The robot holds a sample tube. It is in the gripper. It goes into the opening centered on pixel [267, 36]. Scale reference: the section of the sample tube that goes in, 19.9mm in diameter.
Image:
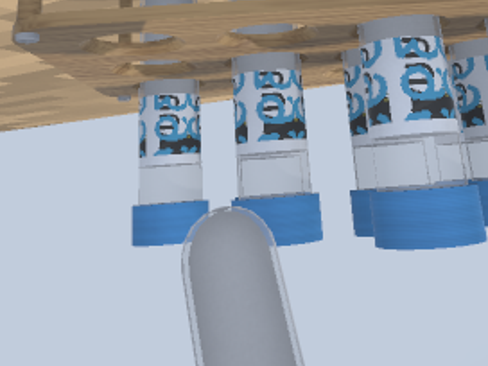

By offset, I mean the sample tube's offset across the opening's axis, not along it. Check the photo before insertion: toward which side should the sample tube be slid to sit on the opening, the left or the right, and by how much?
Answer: The right, 12.8 mm
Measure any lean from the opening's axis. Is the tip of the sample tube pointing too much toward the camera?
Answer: No
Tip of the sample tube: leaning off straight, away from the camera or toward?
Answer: Away
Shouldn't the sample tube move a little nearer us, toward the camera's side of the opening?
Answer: No
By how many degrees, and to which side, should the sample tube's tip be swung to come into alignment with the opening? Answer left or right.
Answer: 10 degrees, right
